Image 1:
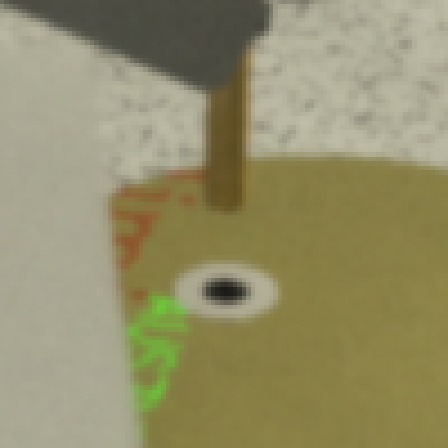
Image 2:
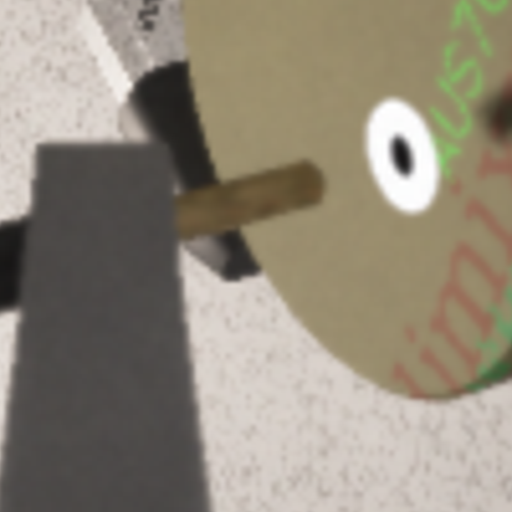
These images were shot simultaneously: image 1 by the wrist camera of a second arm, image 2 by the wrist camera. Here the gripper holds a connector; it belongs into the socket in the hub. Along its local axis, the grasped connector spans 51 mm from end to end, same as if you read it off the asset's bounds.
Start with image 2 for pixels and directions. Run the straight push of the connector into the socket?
Yes. It's lined up and straight, so guide it straight in.
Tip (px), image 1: (225, 205)
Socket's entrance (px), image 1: (225, 291)
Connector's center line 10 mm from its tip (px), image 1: (227, 106)
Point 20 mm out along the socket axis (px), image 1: (230, 97)
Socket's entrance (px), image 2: (402, 156)
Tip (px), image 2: (316, 181)
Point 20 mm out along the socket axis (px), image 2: (204, 209)
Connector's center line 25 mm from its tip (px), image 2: (54, 253)
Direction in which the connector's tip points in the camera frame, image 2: [0.89, -0.24, 0.40]
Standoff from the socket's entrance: 9.1 mm
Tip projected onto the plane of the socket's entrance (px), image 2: (403, 157)
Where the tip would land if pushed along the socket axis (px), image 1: (222, 291)
